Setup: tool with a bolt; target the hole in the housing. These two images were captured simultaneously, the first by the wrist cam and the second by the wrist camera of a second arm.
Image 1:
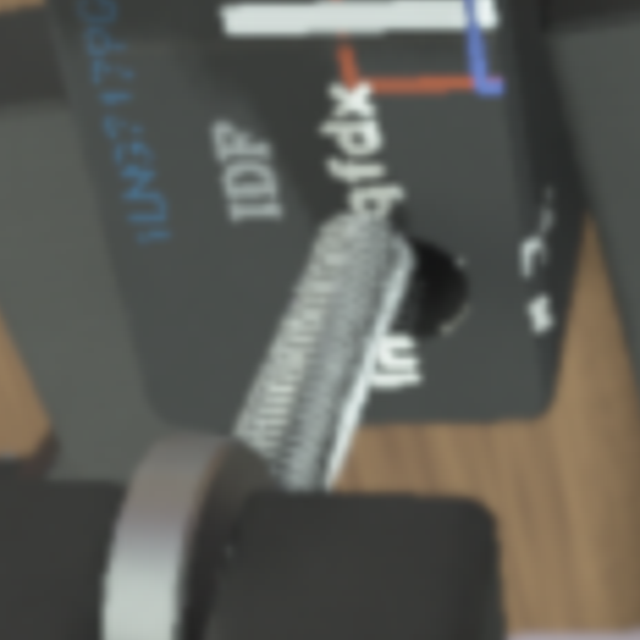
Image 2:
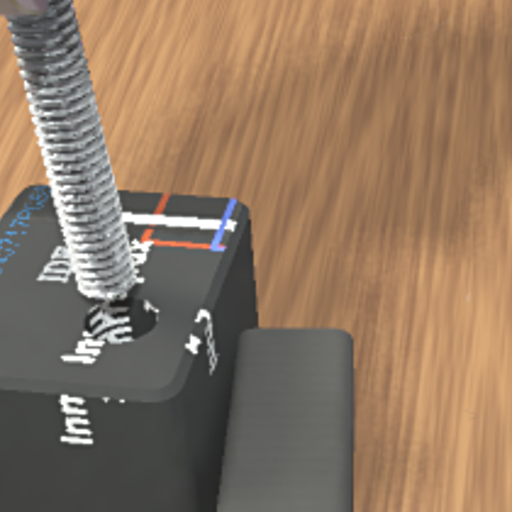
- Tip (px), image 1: x=365, y=253
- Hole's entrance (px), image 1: x=412, y=289
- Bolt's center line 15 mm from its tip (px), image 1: x=299, y=417
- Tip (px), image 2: x=107, y=283
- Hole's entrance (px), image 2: x=121, y=319
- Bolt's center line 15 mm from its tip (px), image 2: x=66, y=115
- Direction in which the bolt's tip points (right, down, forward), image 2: [0.05, 0.74, 0.68]
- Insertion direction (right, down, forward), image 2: [-0.01, 0.73, 0.68]
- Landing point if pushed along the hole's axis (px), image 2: x=110, y=296
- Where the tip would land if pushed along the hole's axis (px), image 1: x=369, y=239
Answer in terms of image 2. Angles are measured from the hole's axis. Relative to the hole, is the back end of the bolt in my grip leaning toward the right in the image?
No
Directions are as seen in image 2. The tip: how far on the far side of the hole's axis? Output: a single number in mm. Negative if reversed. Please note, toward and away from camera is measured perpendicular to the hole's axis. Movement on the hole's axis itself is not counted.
3.5
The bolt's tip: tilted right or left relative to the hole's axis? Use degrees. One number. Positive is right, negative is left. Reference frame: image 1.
3
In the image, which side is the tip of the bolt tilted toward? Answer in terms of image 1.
Right
